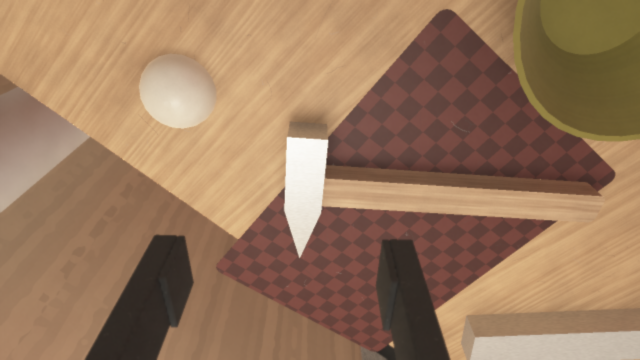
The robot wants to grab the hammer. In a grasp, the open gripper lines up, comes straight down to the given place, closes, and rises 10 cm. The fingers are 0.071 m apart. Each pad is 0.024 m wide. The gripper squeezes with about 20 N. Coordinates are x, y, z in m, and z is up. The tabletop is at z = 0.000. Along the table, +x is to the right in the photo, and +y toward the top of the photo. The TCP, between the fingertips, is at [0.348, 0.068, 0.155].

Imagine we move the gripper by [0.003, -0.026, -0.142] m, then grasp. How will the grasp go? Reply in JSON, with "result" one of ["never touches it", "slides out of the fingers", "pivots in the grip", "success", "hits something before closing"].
{"result": "success"}
